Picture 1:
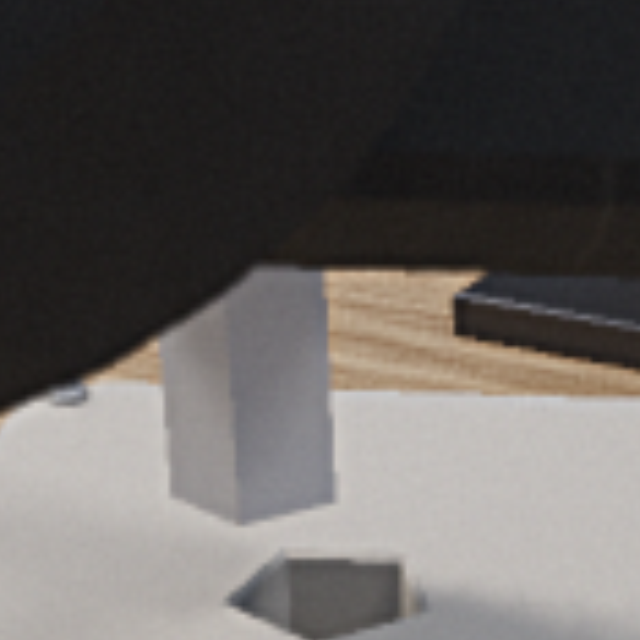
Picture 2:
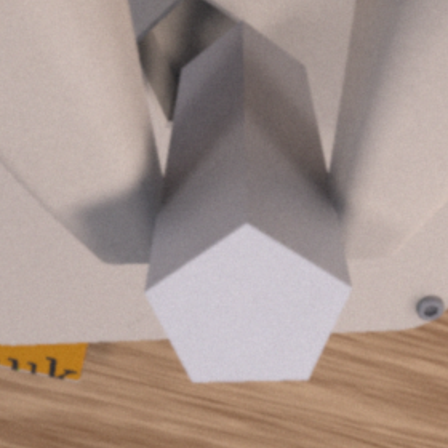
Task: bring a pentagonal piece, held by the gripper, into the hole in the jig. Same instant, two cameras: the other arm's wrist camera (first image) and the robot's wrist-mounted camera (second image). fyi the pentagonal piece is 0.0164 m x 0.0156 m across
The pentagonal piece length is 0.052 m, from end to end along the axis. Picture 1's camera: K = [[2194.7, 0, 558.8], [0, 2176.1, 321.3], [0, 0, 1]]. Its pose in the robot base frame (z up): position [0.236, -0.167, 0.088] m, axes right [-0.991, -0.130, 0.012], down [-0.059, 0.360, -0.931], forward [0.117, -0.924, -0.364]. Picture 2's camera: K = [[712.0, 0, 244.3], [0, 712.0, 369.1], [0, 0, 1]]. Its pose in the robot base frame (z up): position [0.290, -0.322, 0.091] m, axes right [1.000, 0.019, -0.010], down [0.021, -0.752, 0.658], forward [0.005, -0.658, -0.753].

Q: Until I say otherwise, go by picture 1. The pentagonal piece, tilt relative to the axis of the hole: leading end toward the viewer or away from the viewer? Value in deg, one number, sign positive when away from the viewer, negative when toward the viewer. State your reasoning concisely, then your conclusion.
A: Leading end at [259, 488]
20 mm back along its center line: [247, 300]
If it were straight, that would be at [251, 300]
The difference has a component of 0.4 px away from the viewer
At about 3.67 px/mm, that's 0.4 / 3.67 = 0.1 mm
Its tail end leans asin(0.1 / 20) = 0° that way
=> 0

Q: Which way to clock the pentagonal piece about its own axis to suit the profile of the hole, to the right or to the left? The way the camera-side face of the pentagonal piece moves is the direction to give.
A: Right

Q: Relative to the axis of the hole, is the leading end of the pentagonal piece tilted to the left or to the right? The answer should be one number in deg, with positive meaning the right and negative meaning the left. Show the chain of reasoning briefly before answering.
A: Leading end at [259, 488]
20 mm back along its center line: [247, 300]
If it were straight, that would be at [251, 300]
The difference has a component of 3.7 px to the left
At about 10.57 px/mm, that's 3.7 / 10.57 = 0.4 mm
Its tail end leans asin(0.4 / 20) = 1° that way, so its leading end points to the right
=> +1
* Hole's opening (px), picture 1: [332, 590]
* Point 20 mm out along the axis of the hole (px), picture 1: [326, 410]
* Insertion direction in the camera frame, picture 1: [-0.01, 0.93, 0.36]
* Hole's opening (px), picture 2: [199, 67]
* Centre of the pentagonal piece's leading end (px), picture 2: [243, 87]
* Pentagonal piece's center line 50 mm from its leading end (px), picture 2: [248, 305]
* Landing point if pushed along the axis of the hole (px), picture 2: [244, 59]
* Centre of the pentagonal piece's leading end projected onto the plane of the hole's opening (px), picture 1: [263, 591]
